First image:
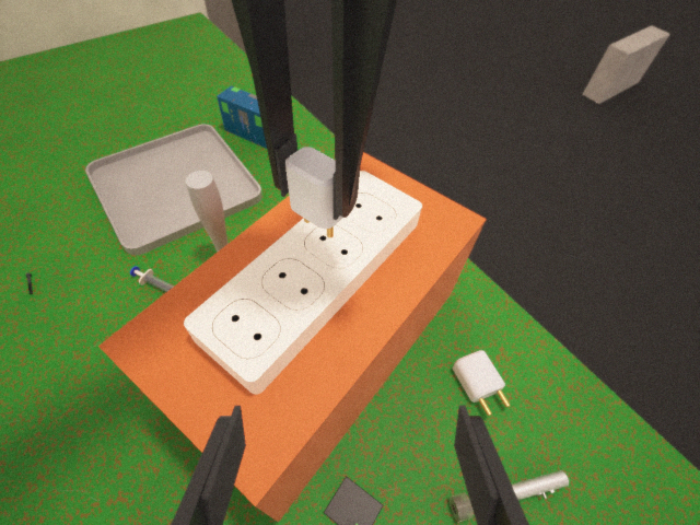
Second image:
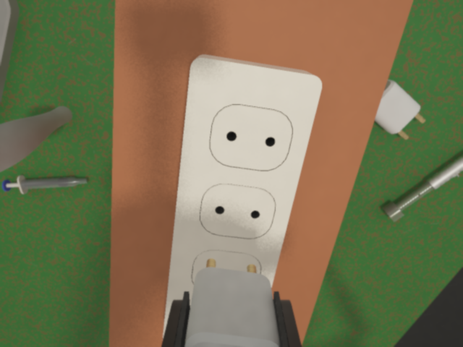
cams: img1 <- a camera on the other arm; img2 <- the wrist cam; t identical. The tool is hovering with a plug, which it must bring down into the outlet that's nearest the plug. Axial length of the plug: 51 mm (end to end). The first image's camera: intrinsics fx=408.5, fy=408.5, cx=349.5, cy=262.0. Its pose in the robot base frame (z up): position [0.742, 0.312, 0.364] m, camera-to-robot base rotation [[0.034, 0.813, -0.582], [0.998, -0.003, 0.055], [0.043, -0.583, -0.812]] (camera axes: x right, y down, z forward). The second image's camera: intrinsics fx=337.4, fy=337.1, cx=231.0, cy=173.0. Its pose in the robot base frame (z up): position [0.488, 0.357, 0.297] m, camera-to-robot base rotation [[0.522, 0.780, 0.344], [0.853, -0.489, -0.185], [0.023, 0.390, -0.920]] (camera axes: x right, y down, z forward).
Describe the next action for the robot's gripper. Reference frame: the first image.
Shift the plug 9.7 mm right and 8.3 mm away from the camera. Then guide it straight in.
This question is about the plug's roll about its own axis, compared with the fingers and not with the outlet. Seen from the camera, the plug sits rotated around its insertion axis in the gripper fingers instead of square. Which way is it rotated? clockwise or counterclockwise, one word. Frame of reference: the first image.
clockwise
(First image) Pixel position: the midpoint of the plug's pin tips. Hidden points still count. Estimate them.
[318, 228]
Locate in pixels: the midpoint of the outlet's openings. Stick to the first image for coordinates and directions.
[333, 245]
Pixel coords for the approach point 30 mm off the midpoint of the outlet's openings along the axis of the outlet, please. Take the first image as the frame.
[334, 215]
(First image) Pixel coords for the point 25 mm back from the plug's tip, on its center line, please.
[317, 199]
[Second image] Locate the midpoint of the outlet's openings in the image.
[237, 212]
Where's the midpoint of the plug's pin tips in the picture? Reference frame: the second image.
[231, 264]
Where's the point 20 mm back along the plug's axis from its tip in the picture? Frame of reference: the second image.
[231, 295]
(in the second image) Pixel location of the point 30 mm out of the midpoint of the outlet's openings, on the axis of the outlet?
[240, 245]
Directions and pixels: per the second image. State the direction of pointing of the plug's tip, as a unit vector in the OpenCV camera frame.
[0.00, -0.38, 0.92]
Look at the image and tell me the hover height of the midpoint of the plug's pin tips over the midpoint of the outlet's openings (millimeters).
27.5 mm
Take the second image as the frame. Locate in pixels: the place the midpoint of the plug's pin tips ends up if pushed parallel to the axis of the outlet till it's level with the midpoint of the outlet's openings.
[230, 232]
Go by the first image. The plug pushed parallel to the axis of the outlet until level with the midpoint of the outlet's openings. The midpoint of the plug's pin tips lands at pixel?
[319, 254]
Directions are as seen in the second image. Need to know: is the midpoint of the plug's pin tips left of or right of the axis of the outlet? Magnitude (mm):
Left, 4.5 mm
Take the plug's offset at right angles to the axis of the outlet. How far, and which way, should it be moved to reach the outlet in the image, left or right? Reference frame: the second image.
4.5 mm right
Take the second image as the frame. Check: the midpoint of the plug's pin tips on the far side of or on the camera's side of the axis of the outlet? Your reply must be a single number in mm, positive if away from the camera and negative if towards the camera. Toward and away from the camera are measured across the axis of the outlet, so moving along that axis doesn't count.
11.9
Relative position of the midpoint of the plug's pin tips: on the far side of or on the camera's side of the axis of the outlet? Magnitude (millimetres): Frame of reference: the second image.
Far side, 11.9 mm
